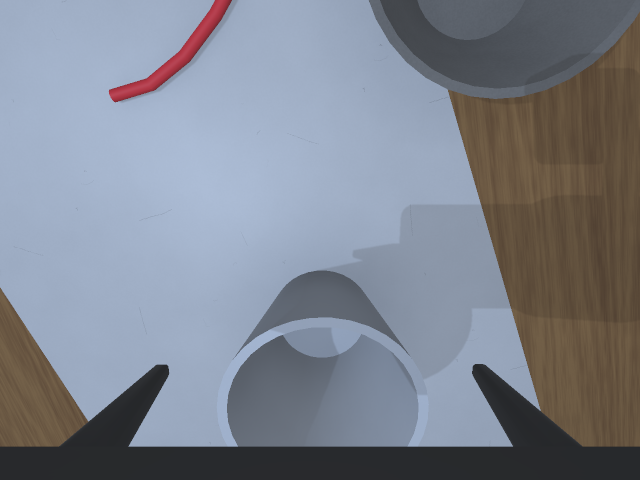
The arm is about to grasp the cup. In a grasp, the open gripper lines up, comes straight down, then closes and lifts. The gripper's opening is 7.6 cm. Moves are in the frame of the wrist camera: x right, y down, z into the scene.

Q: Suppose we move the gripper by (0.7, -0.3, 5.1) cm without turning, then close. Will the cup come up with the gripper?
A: No

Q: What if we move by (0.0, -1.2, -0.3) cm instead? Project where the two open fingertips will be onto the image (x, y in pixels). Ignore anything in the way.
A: (164, 325) and (476, 325)

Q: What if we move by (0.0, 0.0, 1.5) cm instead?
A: (188, 353) and (452, 353)

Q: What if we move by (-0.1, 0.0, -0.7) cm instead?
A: (152, 379) and (478, 379)
